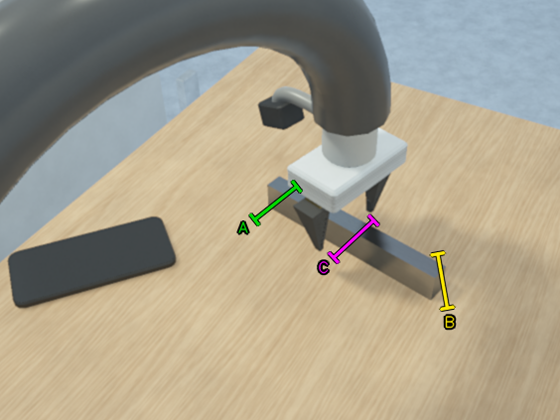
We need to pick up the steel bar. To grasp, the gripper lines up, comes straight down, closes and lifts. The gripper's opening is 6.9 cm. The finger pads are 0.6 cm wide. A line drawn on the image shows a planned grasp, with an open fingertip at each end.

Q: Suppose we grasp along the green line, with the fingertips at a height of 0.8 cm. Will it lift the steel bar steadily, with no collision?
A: No.
